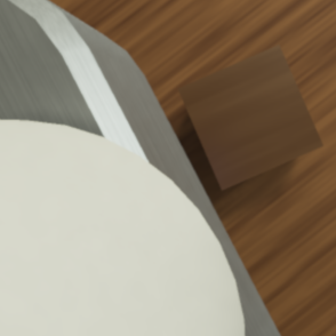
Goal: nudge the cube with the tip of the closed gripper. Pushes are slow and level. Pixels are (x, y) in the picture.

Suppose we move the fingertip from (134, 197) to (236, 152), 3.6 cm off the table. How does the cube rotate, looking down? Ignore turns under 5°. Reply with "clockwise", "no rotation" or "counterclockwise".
counterclockwise
